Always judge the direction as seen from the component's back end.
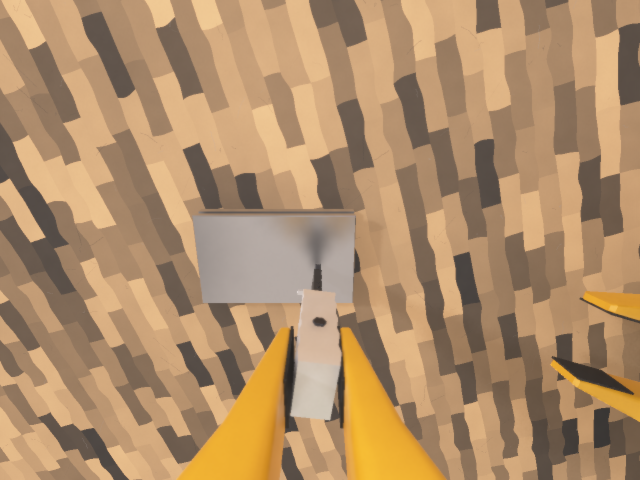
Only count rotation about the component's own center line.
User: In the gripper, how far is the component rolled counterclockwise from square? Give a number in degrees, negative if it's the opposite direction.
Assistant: -7.8
